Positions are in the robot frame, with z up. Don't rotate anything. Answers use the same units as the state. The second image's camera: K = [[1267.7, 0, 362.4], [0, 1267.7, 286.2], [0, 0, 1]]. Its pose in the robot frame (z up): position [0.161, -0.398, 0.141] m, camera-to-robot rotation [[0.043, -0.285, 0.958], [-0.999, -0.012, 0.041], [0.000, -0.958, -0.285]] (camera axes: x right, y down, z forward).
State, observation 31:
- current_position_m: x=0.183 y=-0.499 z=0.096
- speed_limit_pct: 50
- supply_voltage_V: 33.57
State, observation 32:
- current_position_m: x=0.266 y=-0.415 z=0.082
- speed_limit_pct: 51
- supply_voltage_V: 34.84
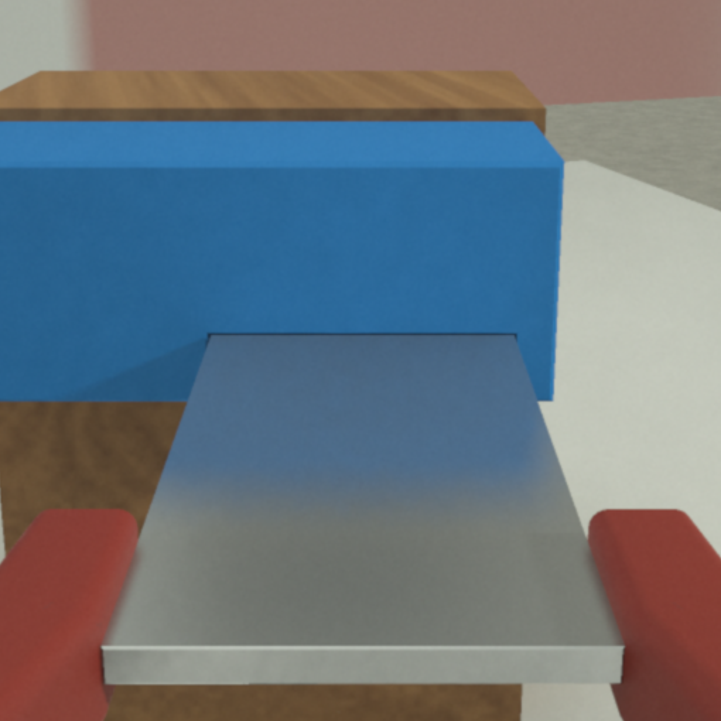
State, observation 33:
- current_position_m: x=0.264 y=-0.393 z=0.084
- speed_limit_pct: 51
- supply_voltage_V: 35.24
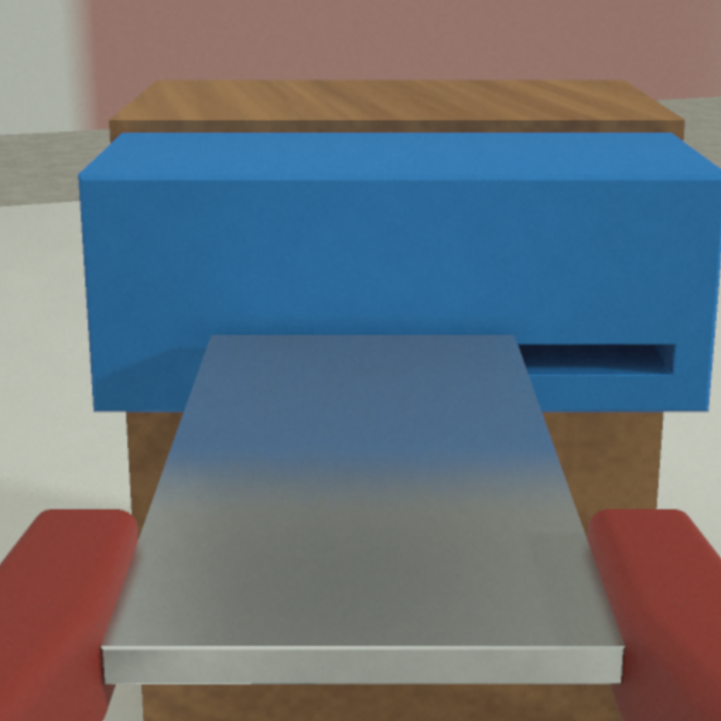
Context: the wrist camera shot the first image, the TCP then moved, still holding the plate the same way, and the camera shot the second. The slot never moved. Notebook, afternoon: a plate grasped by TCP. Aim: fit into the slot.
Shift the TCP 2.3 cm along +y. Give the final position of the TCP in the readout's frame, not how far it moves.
x=0.264 y=-0.370 z=0.084

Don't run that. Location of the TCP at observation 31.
x=0.183 y=-0.499 z=0.096

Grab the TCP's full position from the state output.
x=0.264 y=-0.393 z=0.084
